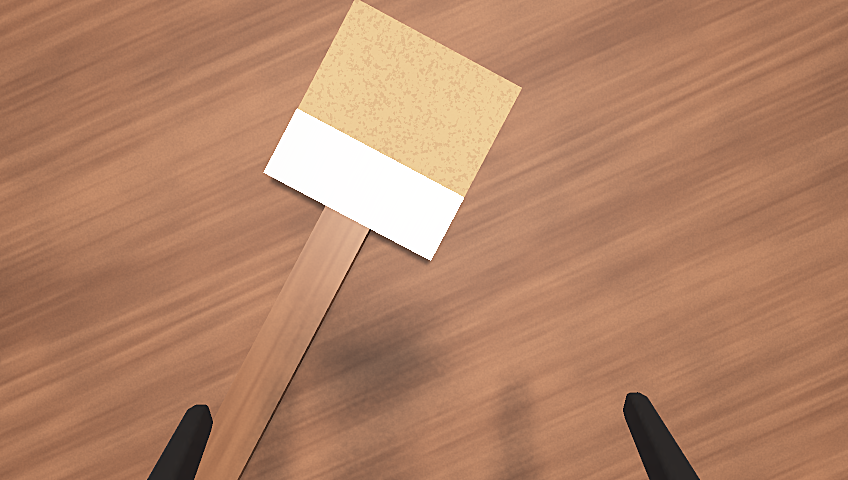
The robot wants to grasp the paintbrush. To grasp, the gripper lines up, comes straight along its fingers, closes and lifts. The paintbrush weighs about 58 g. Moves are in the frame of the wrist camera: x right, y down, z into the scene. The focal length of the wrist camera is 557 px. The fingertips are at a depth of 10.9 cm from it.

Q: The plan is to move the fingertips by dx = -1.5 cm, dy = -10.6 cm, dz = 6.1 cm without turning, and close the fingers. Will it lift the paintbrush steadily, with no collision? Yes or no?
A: No

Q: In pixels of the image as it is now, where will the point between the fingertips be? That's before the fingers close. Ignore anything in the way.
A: (371, 0)

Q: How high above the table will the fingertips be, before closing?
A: 4.2 cm

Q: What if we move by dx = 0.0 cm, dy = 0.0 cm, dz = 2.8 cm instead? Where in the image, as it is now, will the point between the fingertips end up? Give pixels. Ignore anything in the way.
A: (420, 373)

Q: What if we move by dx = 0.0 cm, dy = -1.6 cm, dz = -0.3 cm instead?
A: (418, 330)

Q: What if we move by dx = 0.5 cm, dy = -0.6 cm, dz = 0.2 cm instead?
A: (445, 375)

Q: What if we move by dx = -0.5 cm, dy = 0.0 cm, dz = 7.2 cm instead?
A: (404, 341)

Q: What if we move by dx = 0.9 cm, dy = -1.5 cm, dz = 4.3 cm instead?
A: (452, 307)
